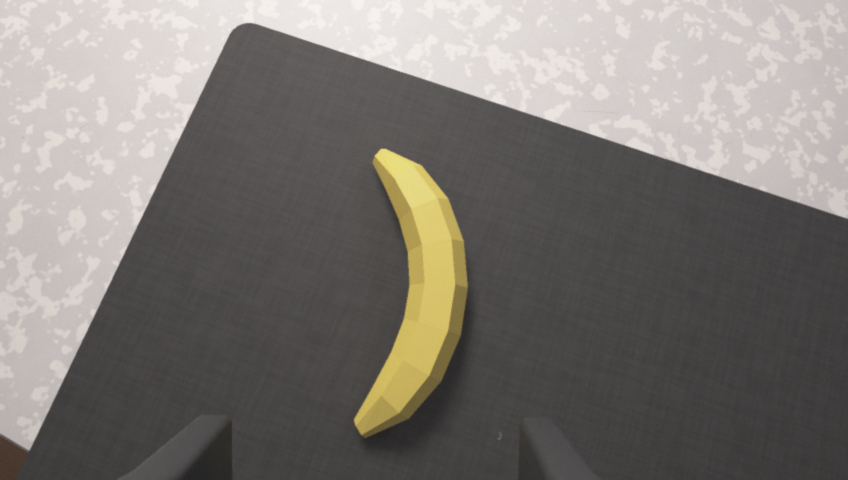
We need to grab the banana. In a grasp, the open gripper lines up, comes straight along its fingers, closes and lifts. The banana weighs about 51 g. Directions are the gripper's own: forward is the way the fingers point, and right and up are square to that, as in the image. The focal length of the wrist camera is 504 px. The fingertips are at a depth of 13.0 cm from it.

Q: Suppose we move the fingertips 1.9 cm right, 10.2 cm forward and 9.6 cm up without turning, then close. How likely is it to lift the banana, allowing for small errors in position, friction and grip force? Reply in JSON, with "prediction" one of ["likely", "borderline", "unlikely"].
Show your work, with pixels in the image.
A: Open fingertips: [356, 138] and [520, 141]
Their height above the table: 3.5 cm
Way in: clear.
Between the pads: nothing. They close 1.4 cm short of it.
Answer: {"prediction": "unlikely"}

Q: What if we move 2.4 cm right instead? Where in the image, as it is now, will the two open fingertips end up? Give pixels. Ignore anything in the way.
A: [324, 460] and [609, 461]

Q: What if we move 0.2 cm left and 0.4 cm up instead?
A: [224, 442] and [511, 444]
